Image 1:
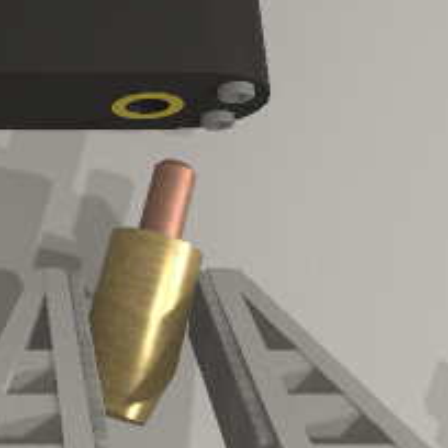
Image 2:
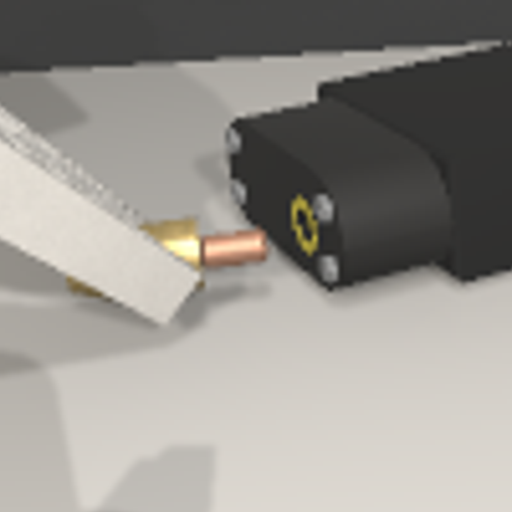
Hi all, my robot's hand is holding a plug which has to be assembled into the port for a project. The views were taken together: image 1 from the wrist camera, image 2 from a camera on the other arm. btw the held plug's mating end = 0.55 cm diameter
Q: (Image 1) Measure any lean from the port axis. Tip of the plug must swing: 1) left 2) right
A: 1

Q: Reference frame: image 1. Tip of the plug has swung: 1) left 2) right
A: 2

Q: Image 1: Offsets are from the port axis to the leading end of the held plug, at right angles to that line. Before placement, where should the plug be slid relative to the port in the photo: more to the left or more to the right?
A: It should be slid more to the left.

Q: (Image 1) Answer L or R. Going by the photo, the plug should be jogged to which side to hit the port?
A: L
